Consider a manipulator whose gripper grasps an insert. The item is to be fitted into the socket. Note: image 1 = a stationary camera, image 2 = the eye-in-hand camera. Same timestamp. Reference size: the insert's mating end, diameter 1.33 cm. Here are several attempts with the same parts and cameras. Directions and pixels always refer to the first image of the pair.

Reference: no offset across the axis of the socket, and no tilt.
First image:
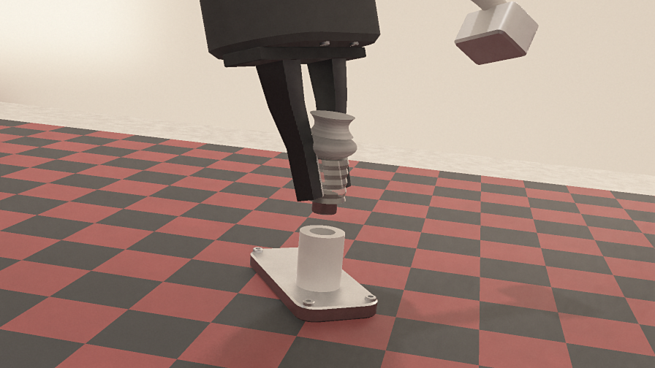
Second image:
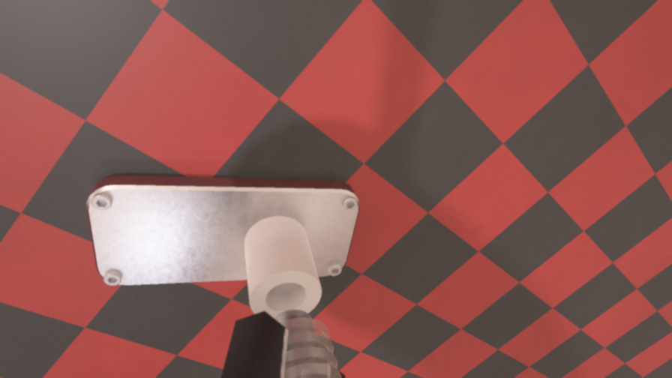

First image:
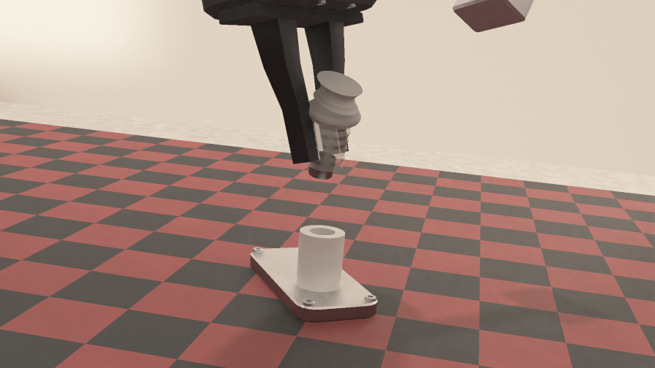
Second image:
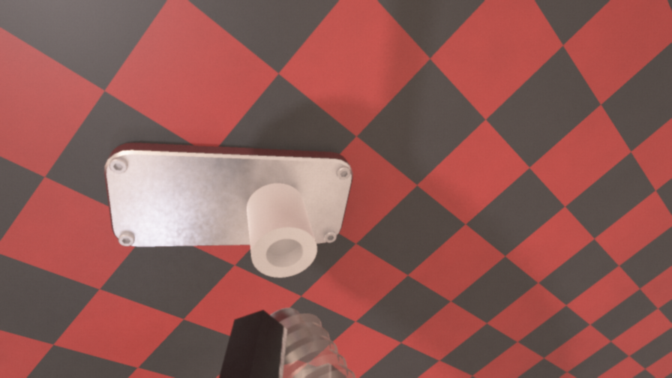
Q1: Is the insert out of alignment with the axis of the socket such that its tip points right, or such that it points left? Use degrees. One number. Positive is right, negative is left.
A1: -7
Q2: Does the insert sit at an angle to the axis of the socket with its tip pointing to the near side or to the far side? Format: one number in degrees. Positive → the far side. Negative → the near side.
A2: 15
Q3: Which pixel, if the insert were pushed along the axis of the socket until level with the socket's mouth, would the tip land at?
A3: (315,228)
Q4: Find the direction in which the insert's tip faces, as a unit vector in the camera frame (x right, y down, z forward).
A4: [-0.19, 0.87, 0.46]
